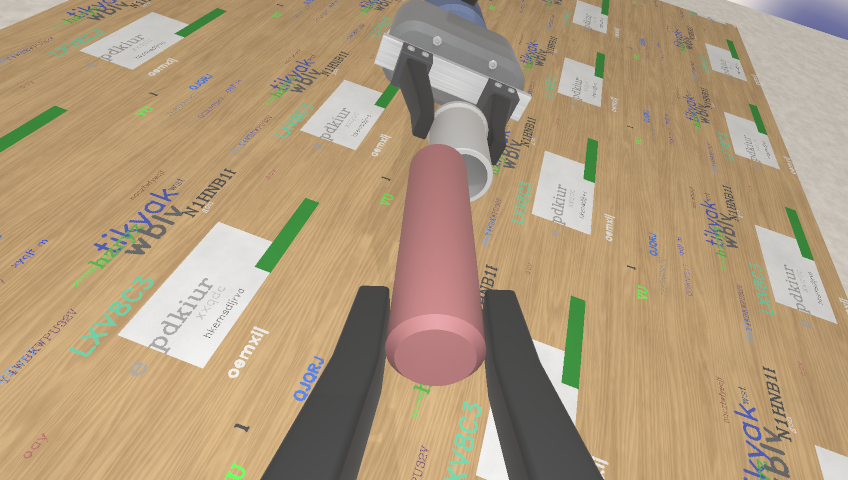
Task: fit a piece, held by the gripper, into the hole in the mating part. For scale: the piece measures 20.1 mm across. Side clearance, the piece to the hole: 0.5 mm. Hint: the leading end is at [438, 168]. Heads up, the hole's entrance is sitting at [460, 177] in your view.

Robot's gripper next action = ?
Tilt the piece's rear end 5.4 degrees farther from the camera, pivoting on its leading end. Shift the piece 0.0084 m right and 0.0123 m farther from the camera. Then slide it straight in.
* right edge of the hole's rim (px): [487, 176]
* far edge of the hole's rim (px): [461, 199]
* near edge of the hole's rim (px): [460, 153]
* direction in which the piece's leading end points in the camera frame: [0.02, -0.55, 0.84]
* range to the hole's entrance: 18.1 cm
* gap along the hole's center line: 0.0131 m
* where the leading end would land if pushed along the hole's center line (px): [437, 150]
